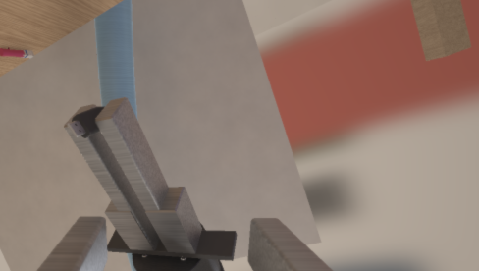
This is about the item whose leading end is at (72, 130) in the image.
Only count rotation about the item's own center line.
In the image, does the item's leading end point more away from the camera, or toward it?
toward
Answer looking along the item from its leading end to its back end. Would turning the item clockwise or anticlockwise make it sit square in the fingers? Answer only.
clockwise
